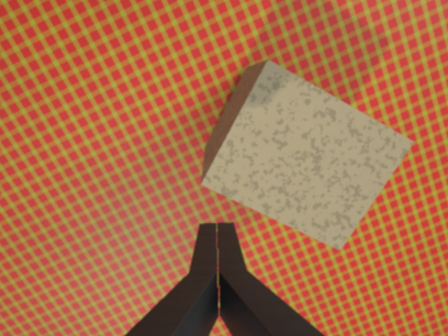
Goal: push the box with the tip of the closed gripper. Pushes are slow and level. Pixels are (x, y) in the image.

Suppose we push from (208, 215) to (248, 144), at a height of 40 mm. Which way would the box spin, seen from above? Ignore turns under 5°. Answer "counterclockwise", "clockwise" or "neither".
clockwise
